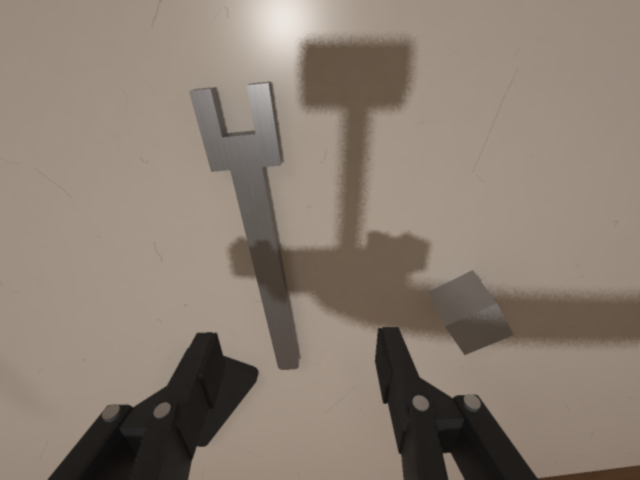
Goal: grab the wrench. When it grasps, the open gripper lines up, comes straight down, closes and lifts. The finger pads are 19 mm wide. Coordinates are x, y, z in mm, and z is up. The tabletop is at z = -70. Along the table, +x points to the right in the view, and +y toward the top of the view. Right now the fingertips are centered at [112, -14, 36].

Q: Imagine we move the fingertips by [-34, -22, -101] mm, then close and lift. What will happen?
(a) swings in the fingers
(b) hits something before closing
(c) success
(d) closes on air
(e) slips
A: c

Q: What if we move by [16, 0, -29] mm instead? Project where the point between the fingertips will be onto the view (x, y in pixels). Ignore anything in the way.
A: [334, 298]

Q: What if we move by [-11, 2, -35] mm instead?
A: [280, 287]

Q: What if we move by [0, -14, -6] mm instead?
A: [300, 356]

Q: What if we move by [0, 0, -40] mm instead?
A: [302, 283]

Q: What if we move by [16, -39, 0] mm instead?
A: [336, 404]

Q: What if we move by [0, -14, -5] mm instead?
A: [300, 358]

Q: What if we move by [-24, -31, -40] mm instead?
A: [260, 327]

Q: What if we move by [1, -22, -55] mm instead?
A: [305, 297]
